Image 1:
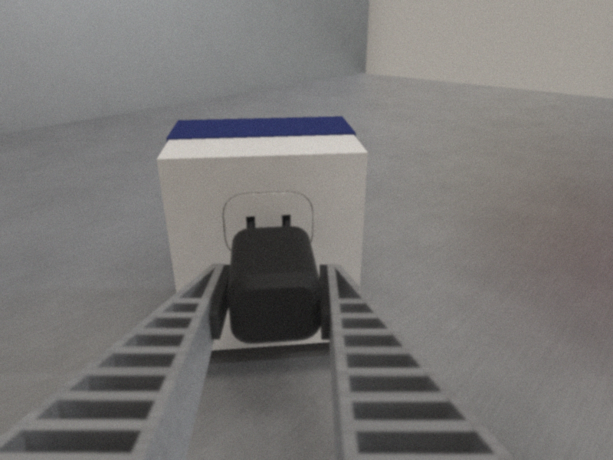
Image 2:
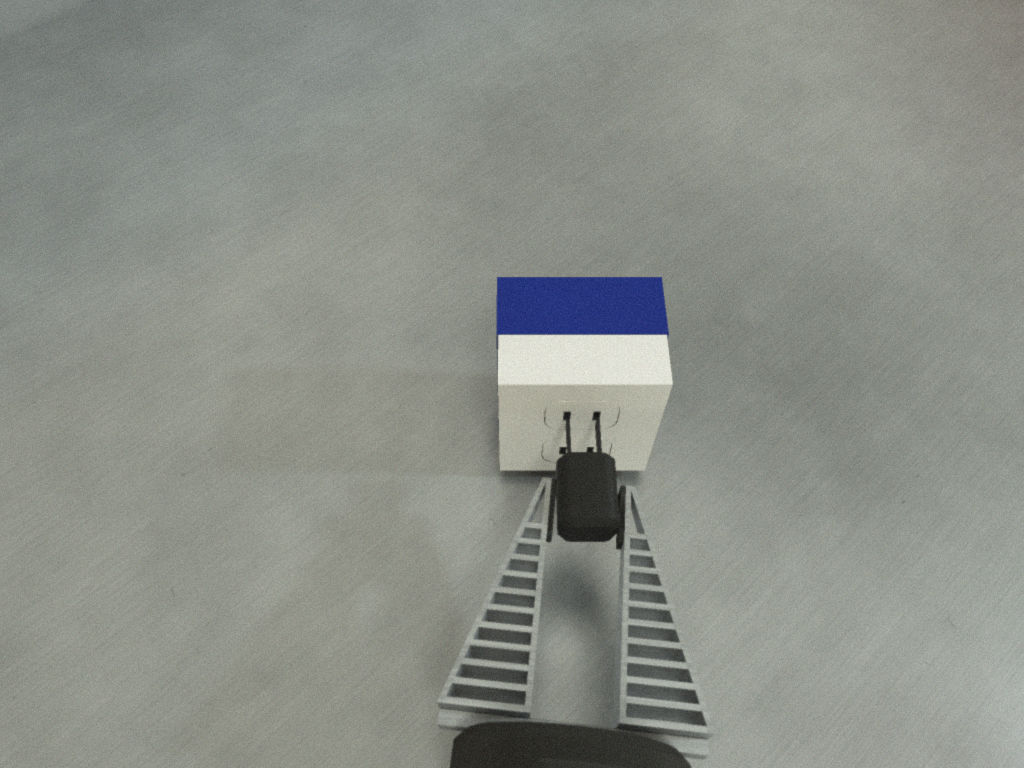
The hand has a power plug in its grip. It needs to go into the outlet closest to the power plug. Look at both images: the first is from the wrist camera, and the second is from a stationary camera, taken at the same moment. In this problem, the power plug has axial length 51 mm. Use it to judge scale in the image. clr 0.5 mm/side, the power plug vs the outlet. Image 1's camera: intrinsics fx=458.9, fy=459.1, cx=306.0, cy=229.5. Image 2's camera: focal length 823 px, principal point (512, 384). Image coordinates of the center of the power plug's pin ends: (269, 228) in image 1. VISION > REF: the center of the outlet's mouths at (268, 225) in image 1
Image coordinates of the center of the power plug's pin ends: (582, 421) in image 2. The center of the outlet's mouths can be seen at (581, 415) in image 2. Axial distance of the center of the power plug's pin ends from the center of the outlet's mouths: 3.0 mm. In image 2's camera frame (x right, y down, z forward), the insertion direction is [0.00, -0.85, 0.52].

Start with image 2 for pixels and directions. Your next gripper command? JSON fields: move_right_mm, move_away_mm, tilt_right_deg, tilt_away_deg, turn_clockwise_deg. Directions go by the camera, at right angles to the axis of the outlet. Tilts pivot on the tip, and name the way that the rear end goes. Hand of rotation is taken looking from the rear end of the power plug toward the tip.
{"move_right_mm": -0.2, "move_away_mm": 0.1, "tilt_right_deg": 0, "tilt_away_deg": 0, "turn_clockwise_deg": 0}
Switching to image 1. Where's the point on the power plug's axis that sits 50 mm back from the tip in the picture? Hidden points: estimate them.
(276, 313)
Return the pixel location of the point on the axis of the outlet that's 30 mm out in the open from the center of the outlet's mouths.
(271, 268)
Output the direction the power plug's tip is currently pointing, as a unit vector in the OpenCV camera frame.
[-0.11, -0.44, 0.89]
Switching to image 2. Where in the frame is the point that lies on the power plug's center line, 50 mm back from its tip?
(588, 532)
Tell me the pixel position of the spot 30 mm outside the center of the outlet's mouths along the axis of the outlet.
(585, 479)
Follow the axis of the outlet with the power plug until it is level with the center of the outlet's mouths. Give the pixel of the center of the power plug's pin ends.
(582, 415)
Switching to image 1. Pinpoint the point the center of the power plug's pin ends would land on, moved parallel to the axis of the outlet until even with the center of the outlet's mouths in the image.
(269, 225)
